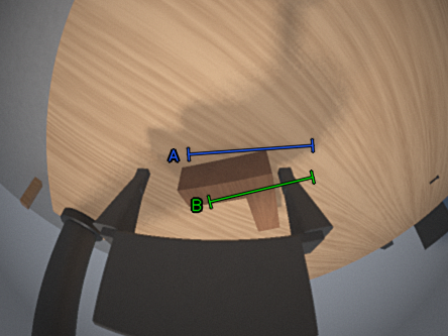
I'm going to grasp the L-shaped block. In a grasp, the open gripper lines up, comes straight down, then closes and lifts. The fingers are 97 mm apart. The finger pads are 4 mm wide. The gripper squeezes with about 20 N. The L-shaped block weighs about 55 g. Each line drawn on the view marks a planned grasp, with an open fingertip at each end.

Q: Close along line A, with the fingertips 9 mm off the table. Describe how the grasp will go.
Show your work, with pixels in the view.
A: Open fingertips: (188, 154) and (312, 145)
Way in: clear.
Between the pads: nothing. They close 6 mm to the side of it.
Answer: The fingers miss it, and close on air.
